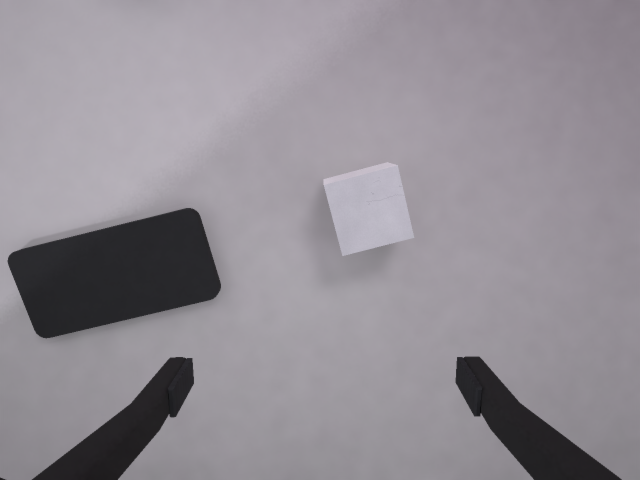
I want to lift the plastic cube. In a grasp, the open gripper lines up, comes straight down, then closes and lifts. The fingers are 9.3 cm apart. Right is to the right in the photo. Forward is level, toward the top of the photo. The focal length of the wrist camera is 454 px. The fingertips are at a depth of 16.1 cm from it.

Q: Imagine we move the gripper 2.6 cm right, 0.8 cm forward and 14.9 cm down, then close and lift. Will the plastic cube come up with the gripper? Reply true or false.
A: false

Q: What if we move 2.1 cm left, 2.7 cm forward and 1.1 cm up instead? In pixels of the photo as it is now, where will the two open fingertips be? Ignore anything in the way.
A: (113, 310) and (405, 309)

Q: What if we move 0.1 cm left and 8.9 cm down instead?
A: (237, 290) and (407, 290)
